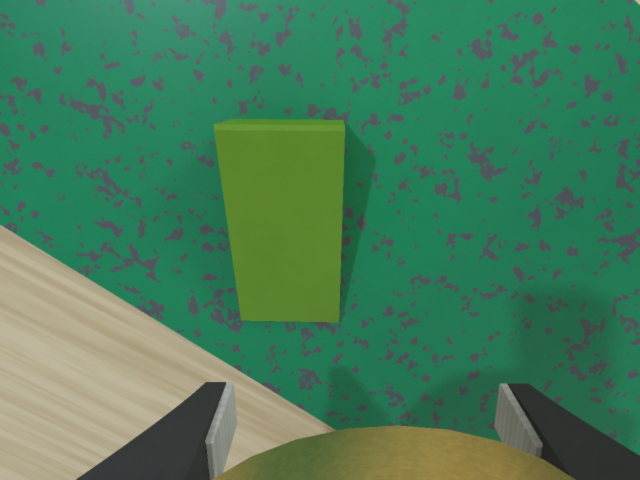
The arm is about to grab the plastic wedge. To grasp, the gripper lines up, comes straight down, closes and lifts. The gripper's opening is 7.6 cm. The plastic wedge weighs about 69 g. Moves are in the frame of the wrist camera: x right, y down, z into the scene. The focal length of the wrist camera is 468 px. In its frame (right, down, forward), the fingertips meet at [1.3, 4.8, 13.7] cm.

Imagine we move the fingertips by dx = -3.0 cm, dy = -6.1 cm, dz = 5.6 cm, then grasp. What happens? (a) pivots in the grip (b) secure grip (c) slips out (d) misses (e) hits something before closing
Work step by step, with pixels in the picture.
Open fingertips: [188, 209] and [372, 208]
Their height above the table: 1.3 cm
Way in: clear.
The fingers overlap it by 1.1 cm from their tips.
Width at the pads: 4.5 cm
Once gripped, the pads press on it head-on.
Weight: about 69 g
Center of mass: [286, 203], 0.1 cm horizontally from the middle of where it's gripped
The pads can hold that.
Answer: b
